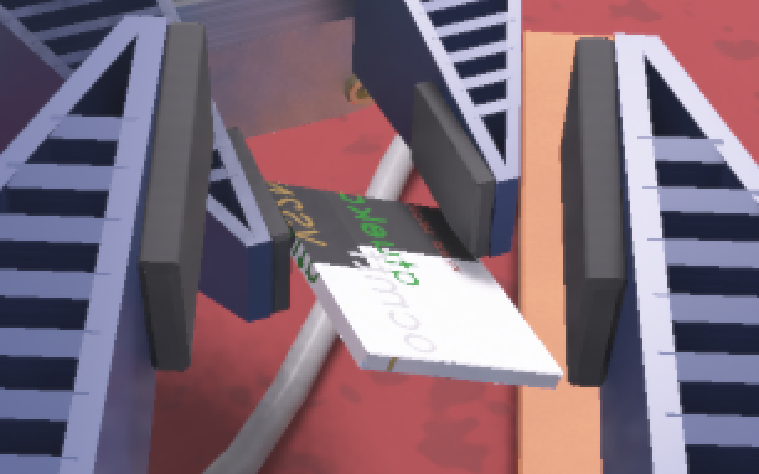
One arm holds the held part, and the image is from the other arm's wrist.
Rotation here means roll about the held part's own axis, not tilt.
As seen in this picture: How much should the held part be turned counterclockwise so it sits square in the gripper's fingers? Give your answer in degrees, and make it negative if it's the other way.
25
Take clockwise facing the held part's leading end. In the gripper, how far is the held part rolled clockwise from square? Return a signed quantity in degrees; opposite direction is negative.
25
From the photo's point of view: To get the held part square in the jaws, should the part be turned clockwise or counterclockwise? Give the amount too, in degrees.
counterclockwise, 25 degrees
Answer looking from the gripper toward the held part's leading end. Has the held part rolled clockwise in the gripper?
no
